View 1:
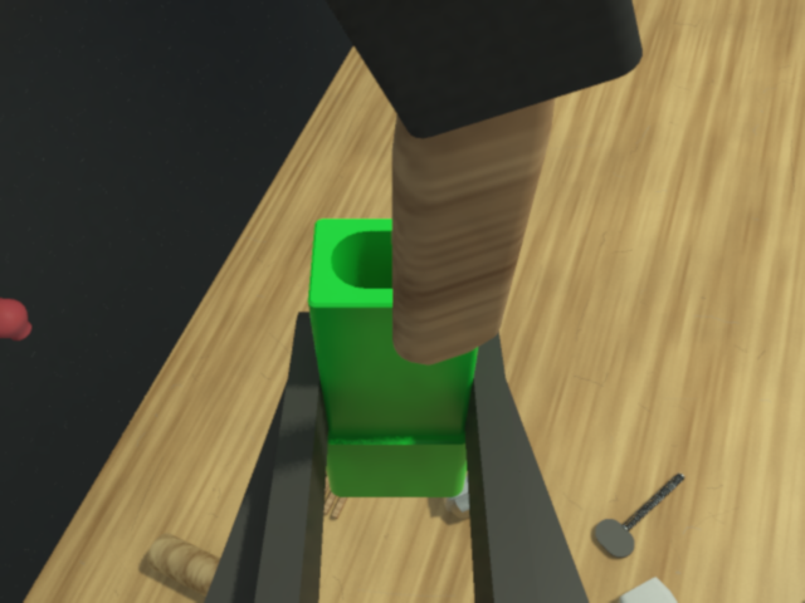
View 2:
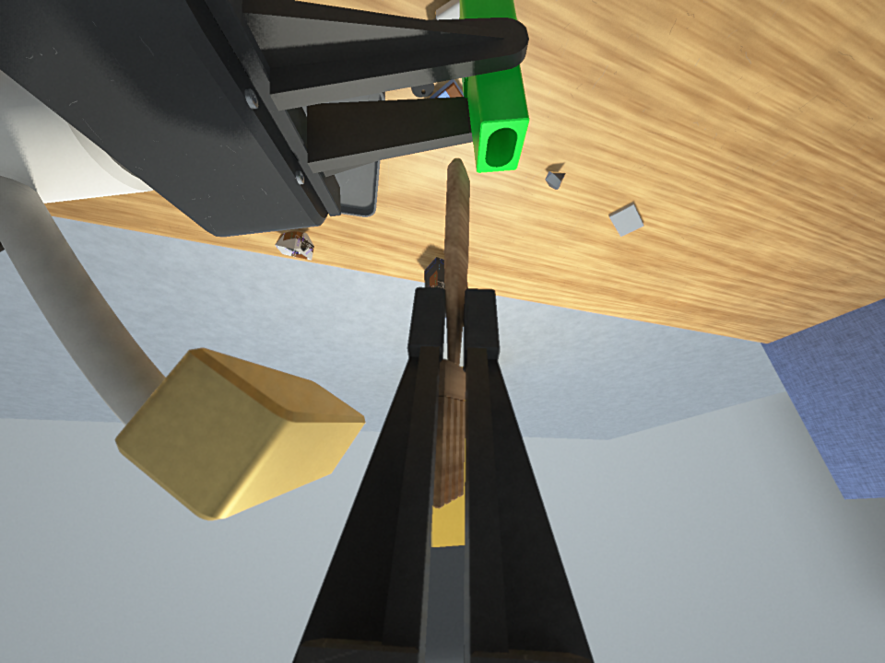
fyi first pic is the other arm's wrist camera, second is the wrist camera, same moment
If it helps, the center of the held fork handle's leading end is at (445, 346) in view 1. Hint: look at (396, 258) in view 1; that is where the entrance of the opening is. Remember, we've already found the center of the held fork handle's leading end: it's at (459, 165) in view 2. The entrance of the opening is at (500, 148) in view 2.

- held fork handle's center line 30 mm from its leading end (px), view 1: (466, 185)
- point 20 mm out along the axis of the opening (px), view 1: (396, 141)
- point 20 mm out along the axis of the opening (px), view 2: (508, 199)
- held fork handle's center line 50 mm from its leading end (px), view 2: (455, 297)
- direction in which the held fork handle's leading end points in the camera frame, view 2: [0.04, -0.97, 0.26]
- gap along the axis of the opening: 0 mm
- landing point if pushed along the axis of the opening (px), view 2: (459, 164)
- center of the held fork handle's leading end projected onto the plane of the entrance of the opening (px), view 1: (445, 348)
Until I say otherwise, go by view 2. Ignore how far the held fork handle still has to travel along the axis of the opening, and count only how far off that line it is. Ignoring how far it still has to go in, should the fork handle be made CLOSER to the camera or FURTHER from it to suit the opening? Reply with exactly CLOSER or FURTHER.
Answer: CLOSER
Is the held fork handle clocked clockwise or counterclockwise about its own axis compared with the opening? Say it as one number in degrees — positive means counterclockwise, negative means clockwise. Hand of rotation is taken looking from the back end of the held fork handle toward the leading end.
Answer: +20
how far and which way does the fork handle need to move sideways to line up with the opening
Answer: 15 mm right
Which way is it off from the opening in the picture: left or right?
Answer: Left
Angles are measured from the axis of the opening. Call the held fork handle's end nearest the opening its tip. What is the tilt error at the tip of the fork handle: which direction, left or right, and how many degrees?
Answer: Right, 6°
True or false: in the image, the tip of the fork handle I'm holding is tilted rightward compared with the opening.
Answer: True
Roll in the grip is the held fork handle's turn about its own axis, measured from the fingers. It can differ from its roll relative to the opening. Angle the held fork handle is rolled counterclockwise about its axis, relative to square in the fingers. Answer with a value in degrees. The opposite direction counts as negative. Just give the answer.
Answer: +20
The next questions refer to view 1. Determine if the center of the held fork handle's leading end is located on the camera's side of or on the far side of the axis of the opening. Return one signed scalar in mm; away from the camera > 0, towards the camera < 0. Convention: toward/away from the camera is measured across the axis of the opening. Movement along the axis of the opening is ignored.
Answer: -14
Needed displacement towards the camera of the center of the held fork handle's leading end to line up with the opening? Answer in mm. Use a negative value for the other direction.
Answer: -14
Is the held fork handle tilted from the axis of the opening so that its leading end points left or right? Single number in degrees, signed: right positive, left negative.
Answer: 0
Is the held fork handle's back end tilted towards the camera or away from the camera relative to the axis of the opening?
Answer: towards
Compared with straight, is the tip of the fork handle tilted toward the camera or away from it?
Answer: The tip is tilted 6° away from the camera.
